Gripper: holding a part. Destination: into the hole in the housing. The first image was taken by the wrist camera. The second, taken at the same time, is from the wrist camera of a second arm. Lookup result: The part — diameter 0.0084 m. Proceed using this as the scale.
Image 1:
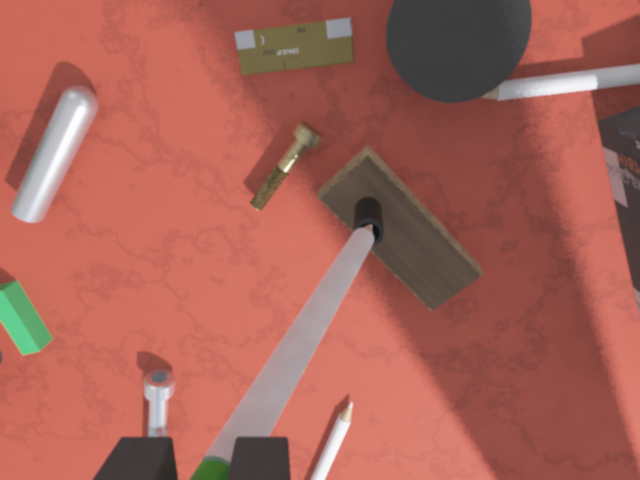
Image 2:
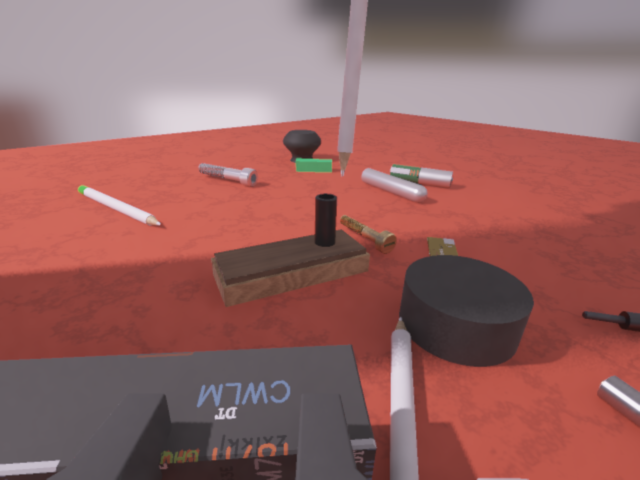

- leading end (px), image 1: (370, 225)
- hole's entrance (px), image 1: (368, 233)
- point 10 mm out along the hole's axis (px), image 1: (368, 242)
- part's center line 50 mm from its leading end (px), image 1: (334, 286)
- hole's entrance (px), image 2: (326, 196)
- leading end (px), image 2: (342, 176)
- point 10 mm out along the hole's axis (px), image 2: (326, 180)
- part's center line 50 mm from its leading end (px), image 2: (351, 81)
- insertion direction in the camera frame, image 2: [-0.02, 0.89, 0.45]
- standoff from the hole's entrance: 13.3 mm
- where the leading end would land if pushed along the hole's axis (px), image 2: (341, 198)
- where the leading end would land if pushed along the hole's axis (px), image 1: (370, 213)
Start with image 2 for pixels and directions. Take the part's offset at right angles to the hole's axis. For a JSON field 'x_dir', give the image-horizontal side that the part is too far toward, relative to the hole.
right
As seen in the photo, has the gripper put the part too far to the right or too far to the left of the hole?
It has put it too far to the right.
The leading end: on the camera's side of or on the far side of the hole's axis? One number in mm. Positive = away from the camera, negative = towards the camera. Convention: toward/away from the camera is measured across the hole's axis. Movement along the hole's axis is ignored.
-2.8
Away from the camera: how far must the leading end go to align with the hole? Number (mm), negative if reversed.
2.8
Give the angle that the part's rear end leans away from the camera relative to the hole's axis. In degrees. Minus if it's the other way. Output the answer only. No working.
13
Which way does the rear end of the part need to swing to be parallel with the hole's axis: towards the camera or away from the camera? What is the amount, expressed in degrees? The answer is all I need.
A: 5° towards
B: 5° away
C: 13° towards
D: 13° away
C
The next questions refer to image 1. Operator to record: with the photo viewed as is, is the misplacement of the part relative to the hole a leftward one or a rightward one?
Rightward
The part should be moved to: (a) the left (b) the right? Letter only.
a
